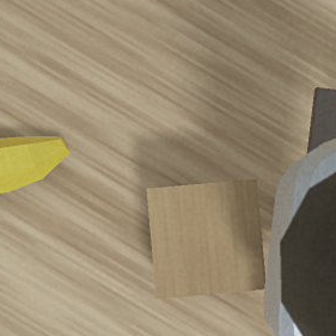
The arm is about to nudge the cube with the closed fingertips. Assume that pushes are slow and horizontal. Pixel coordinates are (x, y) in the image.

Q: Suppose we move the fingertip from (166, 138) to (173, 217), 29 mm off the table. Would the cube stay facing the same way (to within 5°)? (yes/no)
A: no

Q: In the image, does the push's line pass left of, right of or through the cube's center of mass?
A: Left of it

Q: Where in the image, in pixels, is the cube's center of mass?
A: (205, 238)

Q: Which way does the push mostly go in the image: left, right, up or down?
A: down
